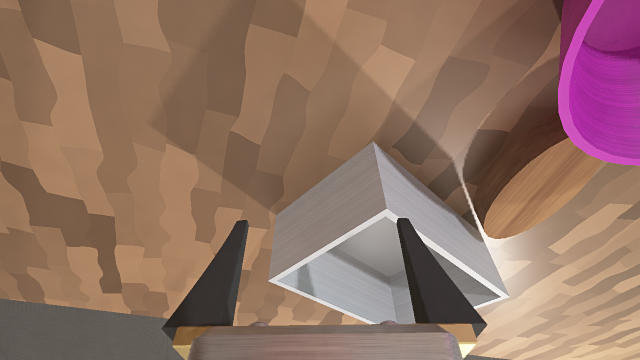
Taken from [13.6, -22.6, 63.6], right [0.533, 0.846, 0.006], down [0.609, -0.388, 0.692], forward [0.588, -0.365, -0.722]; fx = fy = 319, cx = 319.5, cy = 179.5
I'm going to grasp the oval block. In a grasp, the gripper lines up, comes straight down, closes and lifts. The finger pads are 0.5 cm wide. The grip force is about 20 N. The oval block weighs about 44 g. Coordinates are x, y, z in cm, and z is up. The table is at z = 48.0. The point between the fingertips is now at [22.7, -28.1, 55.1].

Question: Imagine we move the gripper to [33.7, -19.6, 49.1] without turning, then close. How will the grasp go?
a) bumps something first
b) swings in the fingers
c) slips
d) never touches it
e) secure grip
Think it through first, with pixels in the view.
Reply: Open fingertips: [470, 196] and [565, 195]
Their height above the table: 1.1 cm
Way in: clear.
The fingers overlap it by 0.9 cm from their tips.
Width at the pads: 4.7 cm
Once gripped, the pads press on it about 10° from head-on.
Weight: about 44 g
Center of mass: [529, 182], 1.2 cm horizontally from the middle of where it's gripped
The pads can hold that.
Answer: e

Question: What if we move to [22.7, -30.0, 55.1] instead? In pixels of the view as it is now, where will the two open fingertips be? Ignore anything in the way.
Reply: [215, 237] and [356, 235]

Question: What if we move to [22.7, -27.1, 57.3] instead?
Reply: [260, 262] and [435, 260]

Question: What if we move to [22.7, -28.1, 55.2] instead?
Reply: [247, 225] and [397, 223]

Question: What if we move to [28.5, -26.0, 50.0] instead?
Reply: [349, 197] and [450, 195]

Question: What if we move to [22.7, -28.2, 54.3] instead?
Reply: [249, 210] and [392, 208]

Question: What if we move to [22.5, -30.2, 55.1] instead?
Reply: [208, 236] and [350, 234]

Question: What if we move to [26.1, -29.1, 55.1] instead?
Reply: [279, 265] and [405, 264]

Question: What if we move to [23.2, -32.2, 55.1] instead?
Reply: [191, 257] and [322, 255]
